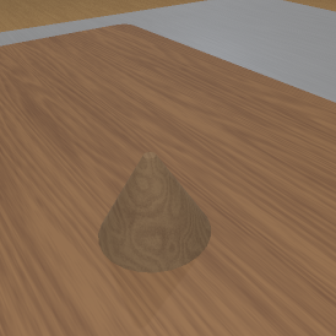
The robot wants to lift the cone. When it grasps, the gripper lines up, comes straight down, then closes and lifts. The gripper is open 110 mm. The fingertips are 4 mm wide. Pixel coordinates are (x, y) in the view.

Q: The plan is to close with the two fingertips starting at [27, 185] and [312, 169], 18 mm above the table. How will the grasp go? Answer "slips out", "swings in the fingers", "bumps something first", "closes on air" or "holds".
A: slips out
